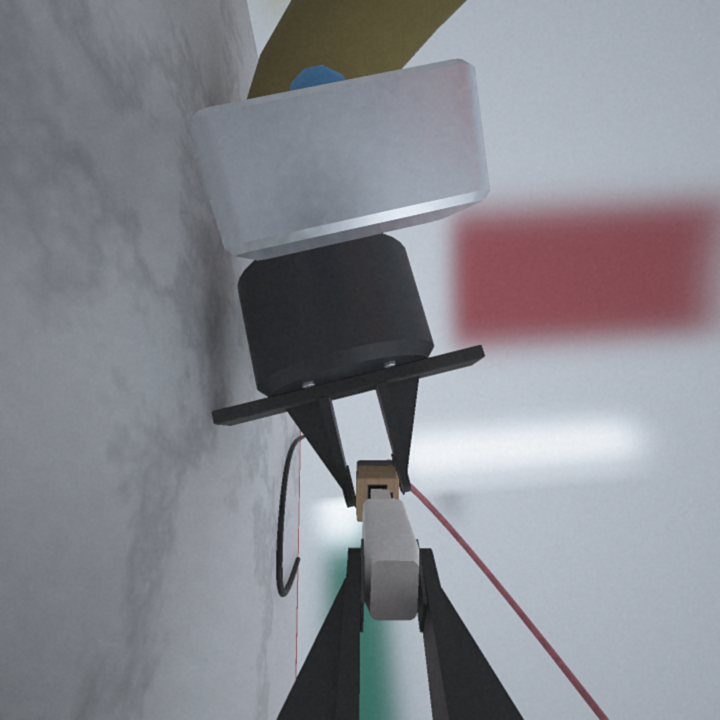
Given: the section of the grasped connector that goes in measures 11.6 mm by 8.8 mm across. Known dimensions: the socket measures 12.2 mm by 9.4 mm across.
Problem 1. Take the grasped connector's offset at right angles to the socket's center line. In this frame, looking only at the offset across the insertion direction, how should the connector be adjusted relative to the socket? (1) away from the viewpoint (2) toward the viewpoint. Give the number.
1

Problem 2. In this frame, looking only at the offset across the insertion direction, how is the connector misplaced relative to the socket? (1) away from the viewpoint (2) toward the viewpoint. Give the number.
2

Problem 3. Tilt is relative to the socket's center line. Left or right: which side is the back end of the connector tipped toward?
Right

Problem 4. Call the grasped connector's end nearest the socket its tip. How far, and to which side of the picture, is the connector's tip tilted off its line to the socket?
2° to the left

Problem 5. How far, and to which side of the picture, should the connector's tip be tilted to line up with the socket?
2° to the right
